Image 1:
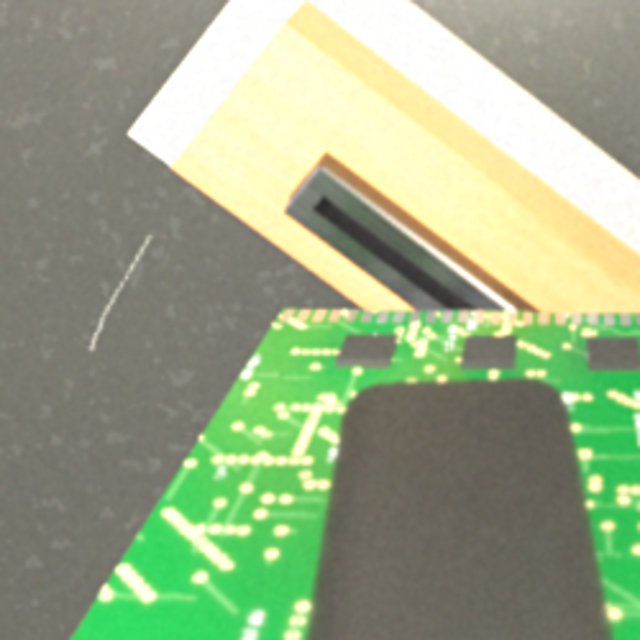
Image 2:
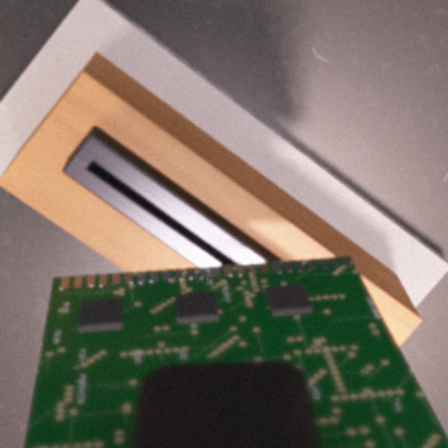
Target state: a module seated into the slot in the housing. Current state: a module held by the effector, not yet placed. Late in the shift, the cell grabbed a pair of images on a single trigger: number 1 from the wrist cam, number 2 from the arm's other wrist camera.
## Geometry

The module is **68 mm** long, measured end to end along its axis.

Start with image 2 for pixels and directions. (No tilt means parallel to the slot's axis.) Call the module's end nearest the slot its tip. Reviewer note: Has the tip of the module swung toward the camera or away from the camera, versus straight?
The tip has swung 3.3° toward the camera.
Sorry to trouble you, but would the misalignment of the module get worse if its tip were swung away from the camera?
No
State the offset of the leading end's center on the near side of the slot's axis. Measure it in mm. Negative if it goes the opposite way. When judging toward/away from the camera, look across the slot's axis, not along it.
-2.0
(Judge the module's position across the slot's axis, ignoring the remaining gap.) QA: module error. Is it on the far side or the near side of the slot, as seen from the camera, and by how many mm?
Far side, 2.0 mm
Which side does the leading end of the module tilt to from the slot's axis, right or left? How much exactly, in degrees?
left, 3.8°
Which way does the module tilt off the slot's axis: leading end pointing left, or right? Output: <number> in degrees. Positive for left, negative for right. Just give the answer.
3.8
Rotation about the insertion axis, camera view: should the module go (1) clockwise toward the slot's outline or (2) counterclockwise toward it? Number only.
1
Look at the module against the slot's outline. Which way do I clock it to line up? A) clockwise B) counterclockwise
A
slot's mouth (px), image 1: (471,315)
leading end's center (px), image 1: (476,316)
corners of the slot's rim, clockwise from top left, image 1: (323,194), (624,418), (612,431), (311,209)
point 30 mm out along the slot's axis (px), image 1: (468,444)
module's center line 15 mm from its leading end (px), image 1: (466,368)
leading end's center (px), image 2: (205,270)
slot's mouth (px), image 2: (209,247)
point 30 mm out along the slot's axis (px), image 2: (214,338)
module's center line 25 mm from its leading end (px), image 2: (221,358)
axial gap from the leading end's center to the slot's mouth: 4.5 mm
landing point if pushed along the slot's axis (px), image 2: (205,258)
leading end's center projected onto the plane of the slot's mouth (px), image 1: (476,301)
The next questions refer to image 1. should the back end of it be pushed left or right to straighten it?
right
